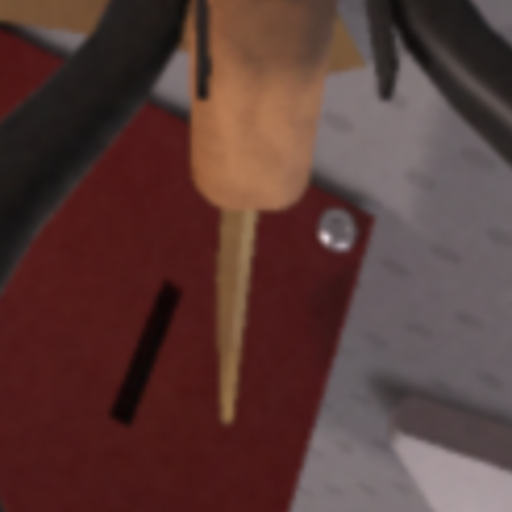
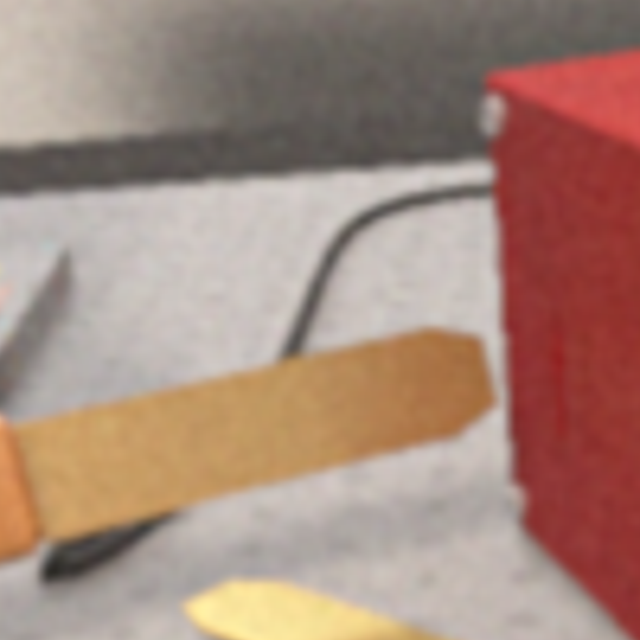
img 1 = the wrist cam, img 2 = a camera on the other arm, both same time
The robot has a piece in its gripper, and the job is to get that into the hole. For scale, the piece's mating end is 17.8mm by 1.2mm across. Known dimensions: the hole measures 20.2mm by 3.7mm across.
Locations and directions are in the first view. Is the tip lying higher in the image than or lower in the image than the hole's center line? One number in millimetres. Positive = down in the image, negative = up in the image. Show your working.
Tip at (222,367), hole at (147,349)
Gap along the axis ≈ 7.0 mm
Pushed straight in, it lands at (217,380)
Its miss has a component of 29.6 px down in the image
Scale that way ≈ 7.78 px/mm
Offset = 29.6 / 7.78 = 3.8 mm
So: +3.8
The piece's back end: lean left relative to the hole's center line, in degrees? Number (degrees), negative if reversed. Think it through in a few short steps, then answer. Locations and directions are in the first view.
Tip at (222,367)
50 mm back along its center line: (236,215)
If it were straight, that would be at (265,244)
The difference has a component of 27.1 px left
At about 8.19 px/mm, that's 27.1 / 8.19 = 3.3 mm
Its back end leans asin(3.3 / 50) = 4° that way, so its tip points right
So: +4
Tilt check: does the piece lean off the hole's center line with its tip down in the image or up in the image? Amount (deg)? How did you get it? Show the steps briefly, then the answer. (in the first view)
Tip at (222,367)
50 mm back along its center line: (236,215)
If it were straight, that would be at (265,244)
The difference has a component of 28.8 px up in the image
At about 9.09 px/mm, that's 28.8 / 9.09 = 3.2 mm
Its back end leans asin(3.2 / 50) = 4° that way, so its tip points down in the image
So: 4° down
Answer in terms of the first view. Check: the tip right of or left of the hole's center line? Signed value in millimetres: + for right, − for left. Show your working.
Tip at (222,367), hole at (147,349)
Gap along the axis ≈ 7.0 mm
Pushed straight in, it lands at (217,380)
Its miss has a component of 69.3 px right
Scale that way ≈ 6.54 px/mm
Offset = 69.3 / 6.54 = 10.6 mm
So: +10.6
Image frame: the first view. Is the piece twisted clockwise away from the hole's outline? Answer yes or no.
No
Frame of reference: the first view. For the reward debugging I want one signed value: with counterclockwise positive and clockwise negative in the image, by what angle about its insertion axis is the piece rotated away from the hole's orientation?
25°
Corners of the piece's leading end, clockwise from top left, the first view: (218,325), (222,325), (226,411), (221,411)
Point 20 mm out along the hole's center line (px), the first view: (156,307)
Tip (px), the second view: (490,370)
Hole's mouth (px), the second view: (559,376)
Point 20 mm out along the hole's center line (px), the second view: (433,400)
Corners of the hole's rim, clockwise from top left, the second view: (551,309), (560,315), (566,443), (557,435)
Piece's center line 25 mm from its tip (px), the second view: (342,406)
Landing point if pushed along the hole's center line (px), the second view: (533,362)
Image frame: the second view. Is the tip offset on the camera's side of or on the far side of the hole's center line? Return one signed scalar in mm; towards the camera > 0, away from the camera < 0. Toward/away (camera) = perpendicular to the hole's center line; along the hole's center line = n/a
-10.9
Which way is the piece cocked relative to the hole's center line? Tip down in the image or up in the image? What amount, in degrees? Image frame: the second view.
3° up
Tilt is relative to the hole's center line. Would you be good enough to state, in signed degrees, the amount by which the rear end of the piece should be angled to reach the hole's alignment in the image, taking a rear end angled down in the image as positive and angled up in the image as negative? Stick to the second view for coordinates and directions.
-3°
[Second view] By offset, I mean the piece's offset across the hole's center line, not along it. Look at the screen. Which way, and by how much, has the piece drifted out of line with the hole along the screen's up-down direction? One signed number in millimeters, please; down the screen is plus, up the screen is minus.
-2.9 mm
